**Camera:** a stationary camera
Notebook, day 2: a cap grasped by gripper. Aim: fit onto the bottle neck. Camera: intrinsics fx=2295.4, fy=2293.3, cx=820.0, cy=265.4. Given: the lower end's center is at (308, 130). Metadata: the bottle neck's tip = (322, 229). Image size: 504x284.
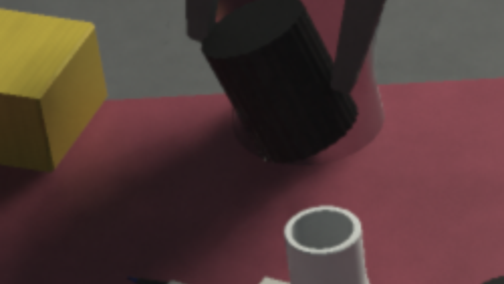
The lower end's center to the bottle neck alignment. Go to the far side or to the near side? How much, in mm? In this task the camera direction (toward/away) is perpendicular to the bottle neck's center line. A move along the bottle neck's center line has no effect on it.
0 mm
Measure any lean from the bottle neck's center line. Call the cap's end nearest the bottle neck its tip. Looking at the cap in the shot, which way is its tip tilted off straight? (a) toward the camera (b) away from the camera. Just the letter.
a
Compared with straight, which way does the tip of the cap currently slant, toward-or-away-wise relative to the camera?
Toward the camera
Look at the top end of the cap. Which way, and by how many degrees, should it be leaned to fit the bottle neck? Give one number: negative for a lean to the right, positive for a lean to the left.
-19°
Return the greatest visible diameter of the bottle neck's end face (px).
77 px
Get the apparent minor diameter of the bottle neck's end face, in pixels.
48 px
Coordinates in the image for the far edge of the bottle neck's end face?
(319, 205)
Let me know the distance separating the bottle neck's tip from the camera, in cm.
60.3 cm
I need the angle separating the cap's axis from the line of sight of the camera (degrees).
63°
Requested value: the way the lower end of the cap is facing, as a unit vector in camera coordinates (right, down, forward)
[0.30, 0.76, 0.57]
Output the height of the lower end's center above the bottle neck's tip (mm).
32 mm
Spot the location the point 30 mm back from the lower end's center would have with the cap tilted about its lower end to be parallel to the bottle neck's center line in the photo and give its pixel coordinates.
(296, 30)
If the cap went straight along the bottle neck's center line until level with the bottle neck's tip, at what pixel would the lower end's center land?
(320, 230)
